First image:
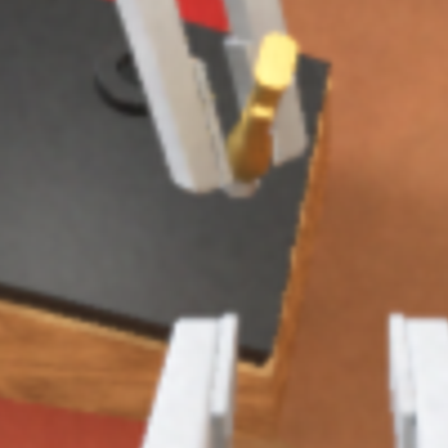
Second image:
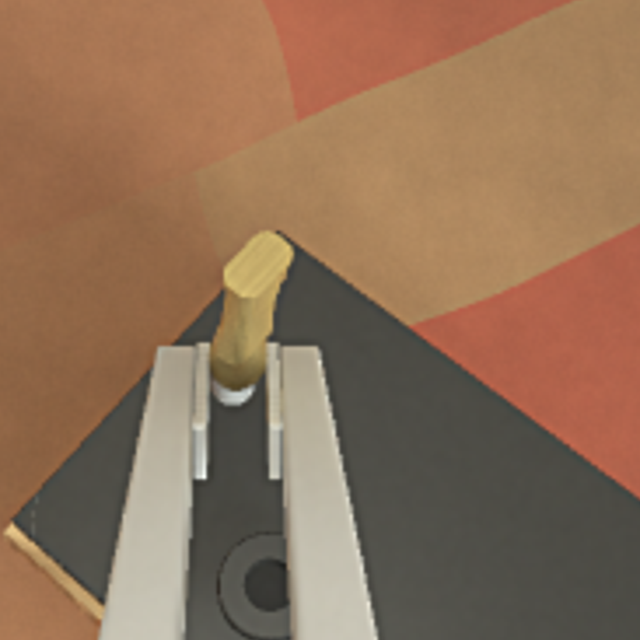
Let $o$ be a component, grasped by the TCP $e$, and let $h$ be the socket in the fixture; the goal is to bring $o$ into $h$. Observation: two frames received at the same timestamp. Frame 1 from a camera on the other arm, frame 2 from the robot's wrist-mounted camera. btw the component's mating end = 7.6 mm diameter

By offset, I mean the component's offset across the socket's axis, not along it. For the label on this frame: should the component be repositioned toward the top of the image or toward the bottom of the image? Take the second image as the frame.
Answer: Bottom

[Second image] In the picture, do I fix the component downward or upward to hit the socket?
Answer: Fix it downward in the picture.

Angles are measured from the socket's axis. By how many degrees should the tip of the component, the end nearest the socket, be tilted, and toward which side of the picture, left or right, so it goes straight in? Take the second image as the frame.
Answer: 4° to the right

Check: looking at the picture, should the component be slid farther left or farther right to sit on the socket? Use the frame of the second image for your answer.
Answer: Farther right

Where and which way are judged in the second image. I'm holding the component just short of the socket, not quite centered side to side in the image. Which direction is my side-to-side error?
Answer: Leftward.

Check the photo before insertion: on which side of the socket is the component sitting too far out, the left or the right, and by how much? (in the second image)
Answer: The left, 6.4 mm
